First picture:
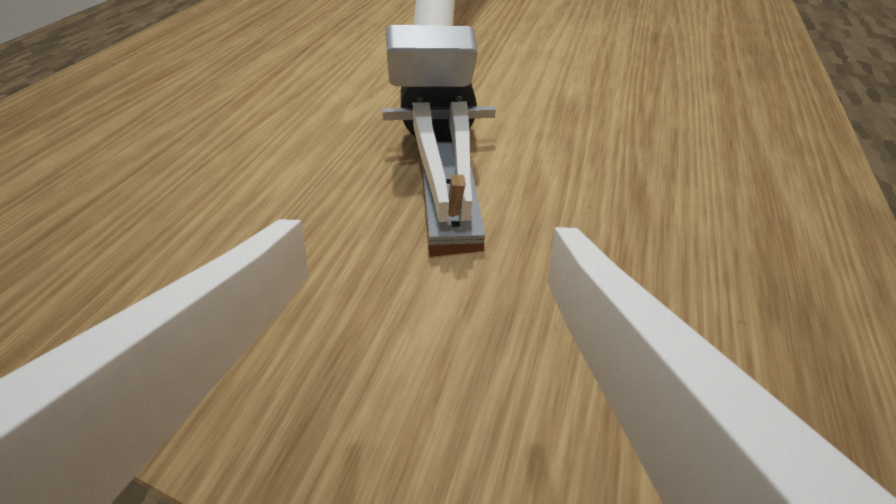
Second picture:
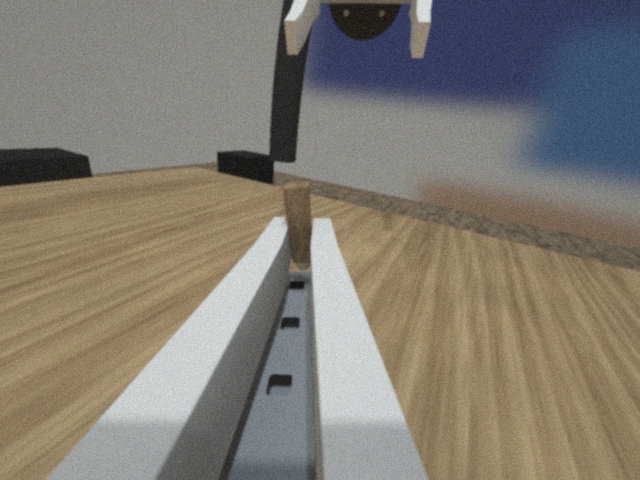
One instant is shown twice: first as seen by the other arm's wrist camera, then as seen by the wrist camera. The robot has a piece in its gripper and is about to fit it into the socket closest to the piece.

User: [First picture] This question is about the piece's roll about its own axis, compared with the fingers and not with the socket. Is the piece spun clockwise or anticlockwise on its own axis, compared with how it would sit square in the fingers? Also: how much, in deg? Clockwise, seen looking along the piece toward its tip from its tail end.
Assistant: Unclear from this view: somewhere between 14 degrees clockwise and 15 degrees anticlockwise. A closer look or another angle would help.

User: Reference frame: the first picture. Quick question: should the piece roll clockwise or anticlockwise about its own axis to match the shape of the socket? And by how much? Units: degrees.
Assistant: Can't tell exactly from this view: probably between 17 degrees clockwise and 12 degrees anticlockwise. A closer look or another angle would help.
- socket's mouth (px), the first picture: [455, 223]
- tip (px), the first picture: [451, 215]
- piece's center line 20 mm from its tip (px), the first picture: [455, 195]
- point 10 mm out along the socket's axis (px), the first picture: [456, 214]
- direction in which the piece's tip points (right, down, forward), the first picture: [-0.13, 0.60, 0.79]
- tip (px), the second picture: [304, 268]
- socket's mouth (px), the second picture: [297, 285]
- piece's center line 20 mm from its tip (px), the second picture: [299, 220]
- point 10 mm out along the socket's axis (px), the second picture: [295, 263]
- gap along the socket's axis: 8.3 mm
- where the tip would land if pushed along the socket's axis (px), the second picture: [304, 286]
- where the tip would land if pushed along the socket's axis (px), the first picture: [450, 223]
